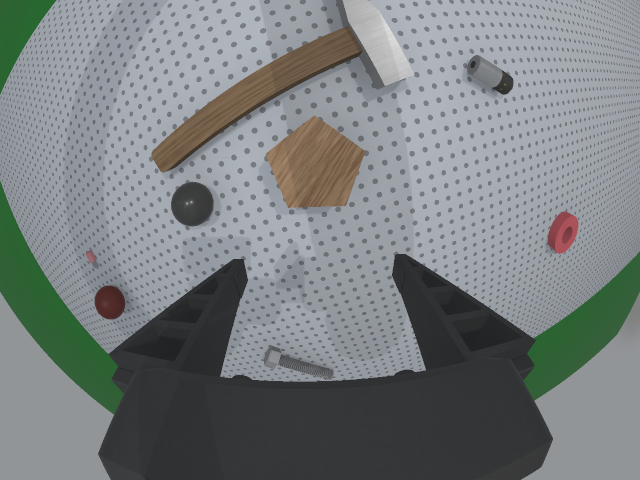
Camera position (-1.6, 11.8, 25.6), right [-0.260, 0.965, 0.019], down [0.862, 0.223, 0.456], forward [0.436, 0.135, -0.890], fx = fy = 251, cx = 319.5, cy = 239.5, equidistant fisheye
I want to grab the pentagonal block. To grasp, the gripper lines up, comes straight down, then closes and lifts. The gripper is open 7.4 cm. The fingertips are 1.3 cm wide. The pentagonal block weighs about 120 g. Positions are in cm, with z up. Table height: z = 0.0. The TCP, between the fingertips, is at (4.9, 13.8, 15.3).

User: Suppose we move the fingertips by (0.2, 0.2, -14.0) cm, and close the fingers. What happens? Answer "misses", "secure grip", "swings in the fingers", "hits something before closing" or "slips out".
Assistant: secure grip

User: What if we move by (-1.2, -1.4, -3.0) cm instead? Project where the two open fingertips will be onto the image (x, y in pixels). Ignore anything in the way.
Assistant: (238, 218) and (366, 214)

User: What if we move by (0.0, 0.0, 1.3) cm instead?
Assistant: (239, 285) and (400, 280)
